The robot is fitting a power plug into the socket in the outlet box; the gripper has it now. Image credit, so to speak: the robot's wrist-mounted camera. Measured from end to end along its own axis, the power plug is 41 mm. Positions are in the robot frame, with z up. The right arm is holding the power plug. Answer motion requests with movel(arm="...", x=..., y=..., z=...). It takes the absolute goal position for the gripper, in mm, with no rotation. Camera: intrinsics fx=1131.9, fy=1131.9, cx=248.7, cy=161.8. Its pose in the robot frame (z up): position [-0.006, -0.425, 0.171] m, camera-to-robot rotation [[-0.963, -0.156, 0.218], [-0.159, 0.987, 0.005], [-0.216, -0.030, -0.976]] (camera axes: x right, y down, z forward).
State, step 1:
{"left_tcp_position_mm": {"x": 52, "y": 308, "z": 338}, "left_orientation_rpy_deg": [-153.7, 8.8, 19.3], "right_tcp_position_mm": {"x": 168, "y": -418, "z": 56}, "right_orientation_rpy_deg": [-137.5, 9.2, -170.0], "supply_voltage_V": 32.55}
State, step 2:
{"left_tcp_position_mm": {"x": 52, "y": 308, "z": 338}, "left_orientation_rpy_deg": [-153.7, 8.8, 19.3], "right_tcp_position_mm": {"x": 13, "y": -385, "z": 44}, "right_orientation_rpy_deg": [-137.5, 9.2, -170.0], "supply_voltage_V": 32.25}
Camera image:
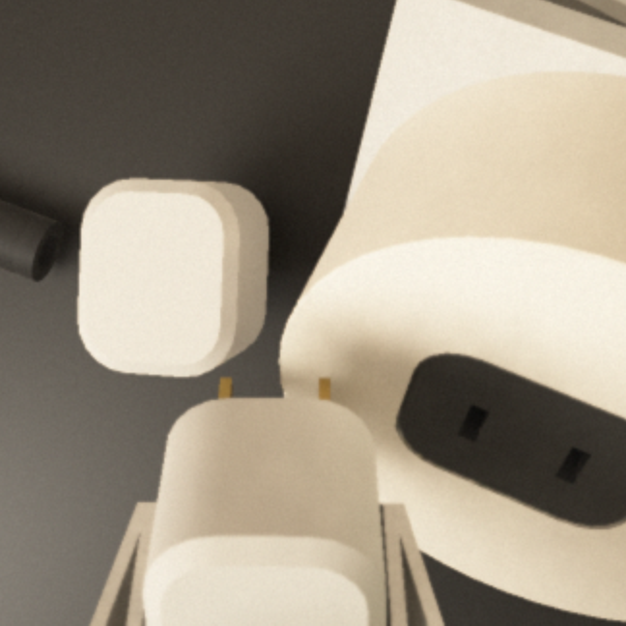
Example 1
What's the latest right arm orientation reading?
[-137.5, 9.2, -170.0]

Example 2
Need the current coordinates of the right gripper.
{"x": 13, "y": -385, "z": 44}

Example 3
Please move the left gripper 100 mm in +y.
movel(arm="left", x=52, y=408, z=338)

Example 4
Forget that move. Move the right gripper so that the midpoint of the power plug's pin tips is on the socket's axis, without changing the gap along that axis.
movel(arm="right", x=-18, y=-384, z=49)
